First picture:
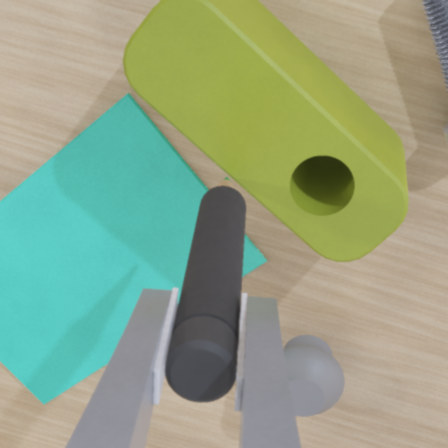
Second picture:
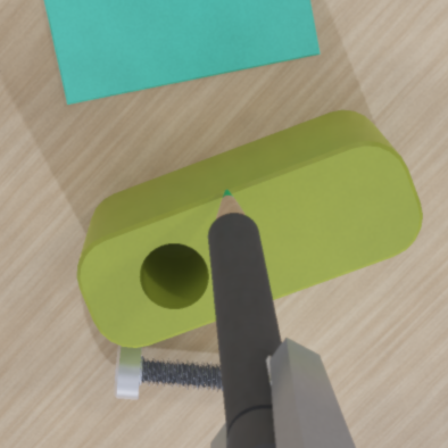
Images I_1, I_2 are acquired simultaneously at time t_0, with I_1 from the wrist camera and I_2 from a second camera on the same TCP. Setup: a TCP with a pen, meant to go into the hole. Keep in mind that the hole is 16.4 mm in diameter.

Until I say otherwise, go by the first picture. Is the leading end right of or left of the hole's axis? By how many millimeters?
left, 23.8 mm

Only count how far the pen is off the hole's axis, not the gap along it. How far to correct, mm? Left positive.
-23.8 mm

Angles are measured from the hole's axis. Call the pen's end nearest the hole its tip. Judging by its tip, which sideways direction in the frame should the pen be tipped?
Right

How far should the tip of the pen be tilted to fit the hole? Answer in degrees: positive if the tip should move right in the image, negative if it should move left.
+5.1°

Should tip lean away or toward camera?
toward

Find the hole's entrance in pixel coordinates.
(322, 186)

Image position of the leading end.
(226, 179)

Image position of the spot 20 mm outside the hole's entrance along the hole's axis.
(317, 218)

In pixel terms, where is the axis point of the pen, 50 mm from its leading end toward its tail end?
(217, 251)

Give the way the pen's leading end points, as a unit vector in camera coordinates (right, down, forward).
[0.08, -0.45, 0.89]

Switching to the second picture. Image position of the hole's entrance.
(174, 276)

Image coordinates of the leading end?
(226, 191)

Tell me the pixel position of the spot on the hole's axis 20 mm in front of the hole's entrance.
(173, 309)

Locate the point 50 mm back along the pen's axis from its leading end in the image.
(243, 300)

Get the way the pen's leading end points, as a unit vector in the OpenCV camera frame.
[0.00, -0.31, 0.95]

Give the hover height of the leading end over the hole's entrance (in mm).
1.1 mm

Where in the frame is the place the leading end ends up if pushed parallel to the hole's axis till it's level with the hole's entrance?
(226, 190)

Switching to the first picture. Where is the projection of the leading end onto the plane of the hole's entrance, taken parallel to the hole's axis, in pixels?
(227, 177)
